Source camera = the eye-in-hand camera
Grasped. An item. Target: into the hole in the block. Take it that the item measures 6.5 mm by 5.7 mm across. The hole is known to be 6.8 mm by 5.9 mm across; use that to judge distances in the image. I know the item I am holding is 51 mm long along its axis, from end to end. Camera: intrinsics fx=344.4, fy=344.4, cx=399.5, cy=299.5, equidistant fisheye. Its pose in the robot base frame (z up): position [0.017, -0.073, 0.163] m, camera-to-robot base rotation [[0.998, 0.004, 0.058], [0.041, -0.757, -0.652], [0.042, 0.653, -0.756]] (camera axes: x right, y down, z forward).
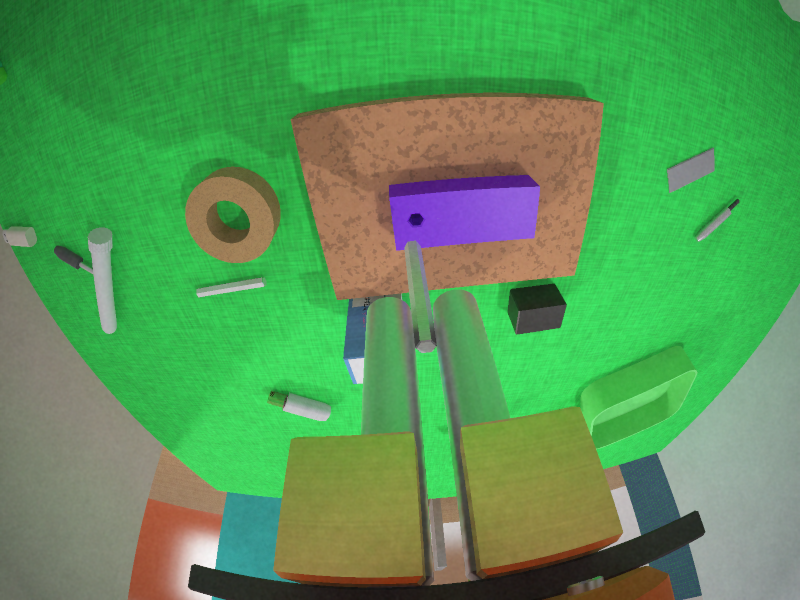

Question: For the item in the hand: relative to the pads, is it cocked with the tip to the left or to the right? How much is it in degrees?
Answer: 1 degree left

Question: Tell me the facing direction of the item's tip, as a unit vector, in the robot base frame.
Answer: [-0.01, 0.04, -1.00]

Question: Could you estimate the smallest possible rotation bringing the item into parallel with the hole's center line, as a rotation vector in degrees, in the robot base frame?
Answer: [-2, -1, 0]

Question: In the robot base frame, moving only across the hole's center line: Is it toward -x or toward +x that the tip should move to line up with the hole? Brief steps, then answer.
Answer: Move to the right ≈ 3.3 mm, along [0.98, 0.20, 0.00]
Move away from the viewer ≈ -1.8 mm, along [0.20, -0.98, 0.00]
x: 3.3 × 0.98 + -1.8 × 0.2 = 2.9 mm
Final answer: +x

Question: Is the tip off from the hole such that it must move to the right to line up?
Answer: yes

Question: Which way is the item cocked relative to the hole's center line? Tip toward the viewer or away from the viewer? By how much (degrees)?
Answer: 2 degrees toward

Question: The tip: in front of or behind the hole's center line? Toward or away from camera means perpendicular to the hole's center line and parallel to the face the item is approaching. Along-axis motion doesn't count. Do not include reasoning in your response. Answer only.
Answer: behind

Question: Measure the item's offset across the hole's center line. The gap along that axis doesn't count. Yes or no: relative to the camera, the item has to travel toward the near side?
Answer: Yes
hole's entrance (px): (416, 220)
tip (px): (412, 246)
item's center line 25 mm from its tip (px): (418, 287)
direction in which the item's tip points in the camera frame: [-0.05, -0.68, 0.73]
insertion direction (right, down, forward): [-0.04, -0.65, 0.76]
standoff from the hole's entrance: 18.0 mm
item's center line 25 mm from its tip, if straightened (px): (417, 285)
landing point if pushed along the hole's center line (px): (409, 224)
